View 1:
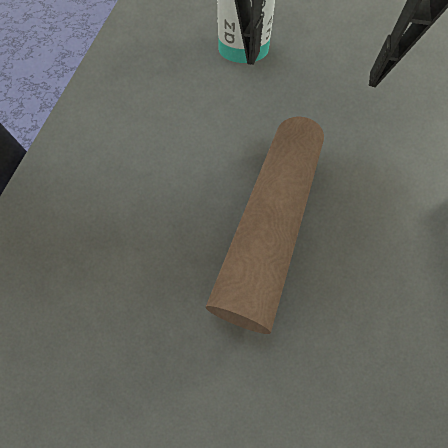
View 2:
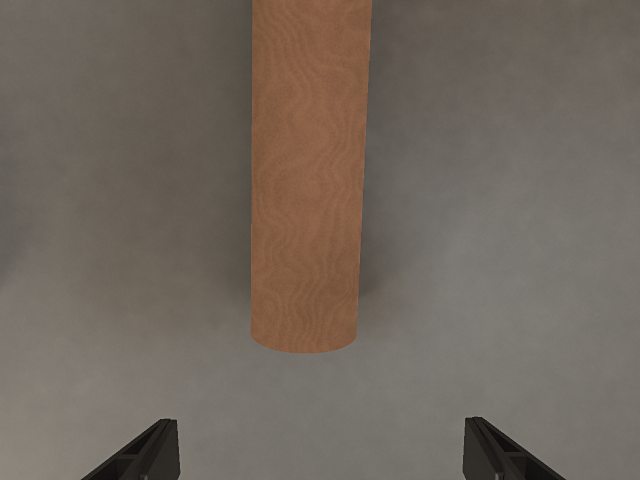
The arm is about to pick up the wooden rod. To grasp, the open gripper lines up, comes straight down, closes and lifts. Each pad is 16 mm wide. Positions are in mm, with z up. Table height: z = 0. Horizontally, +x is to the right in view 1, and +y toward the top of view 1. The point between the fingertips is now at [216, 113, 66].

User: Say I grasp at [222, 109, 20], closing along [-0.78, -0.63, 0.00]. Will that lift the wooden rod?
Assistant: No.
